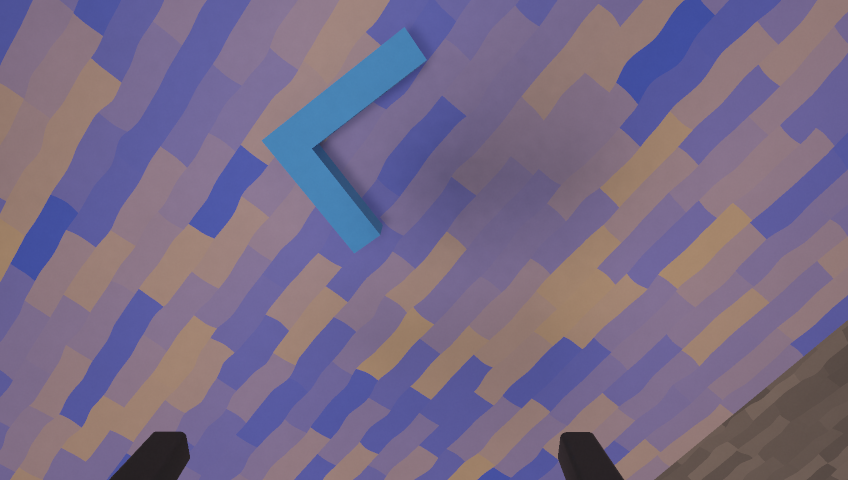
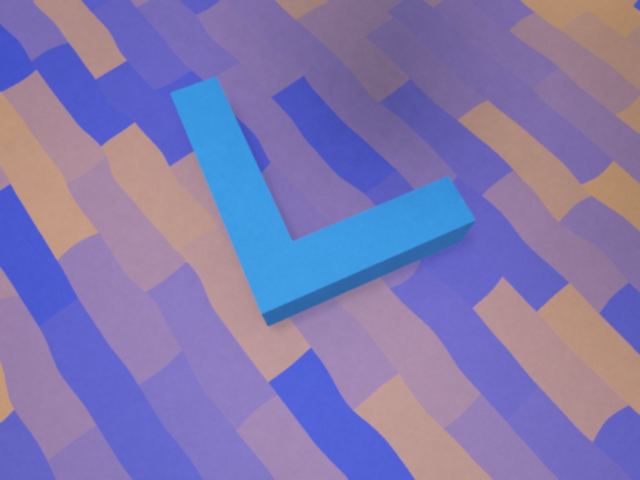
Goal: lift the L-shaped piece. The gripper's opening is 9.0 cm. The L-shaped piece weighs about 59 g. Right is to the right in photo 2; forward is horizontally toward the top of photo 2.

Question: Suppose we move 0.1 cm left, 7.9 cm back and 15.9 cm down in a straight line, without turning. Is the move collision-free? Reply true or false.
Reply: true
